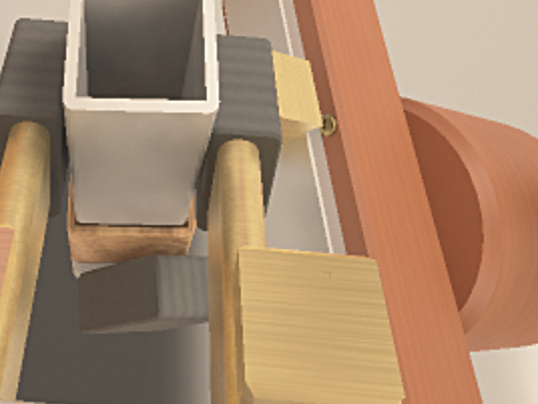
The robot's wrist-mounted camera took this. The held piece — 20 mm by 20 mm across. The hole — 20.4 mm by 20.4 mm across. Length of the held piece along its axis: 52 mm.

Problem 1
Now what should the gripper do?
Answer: It's lined up and straight, so slide it straight in.

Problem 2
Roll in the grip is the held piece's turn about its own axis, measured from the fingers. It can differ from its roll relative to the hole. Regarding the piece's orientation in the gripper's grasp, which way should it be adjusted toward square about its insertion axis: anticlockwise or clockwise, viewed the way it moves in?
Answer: Clockwise

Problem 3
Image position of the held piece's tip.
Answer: (131, 167)

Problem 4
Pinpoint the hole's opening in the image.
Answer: (132, 169)

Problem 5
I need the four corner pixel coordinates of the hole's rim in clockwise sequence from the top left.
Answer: (80, 114), (185, 117), (188, 228), (74, 225)

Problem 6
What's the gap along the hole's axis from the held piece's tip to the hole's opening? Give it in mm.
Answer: 0.9 mm

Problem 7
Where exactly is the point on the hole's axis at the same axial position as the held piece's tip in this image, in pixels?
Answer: (132, 167)

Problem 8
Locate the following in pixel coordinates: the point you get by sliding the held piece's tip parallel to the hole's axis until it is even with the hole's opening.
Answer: (131, 168)
